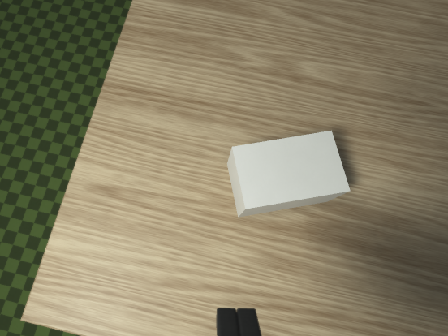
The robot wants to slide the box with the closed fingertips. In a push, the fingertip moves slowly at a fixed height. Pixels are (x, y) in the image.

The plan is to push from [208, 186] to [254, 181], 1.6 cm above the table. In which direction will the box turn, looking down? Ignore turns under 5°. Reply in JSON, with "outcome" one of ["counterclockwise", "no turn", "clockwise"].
{"outcome": "no turn"}
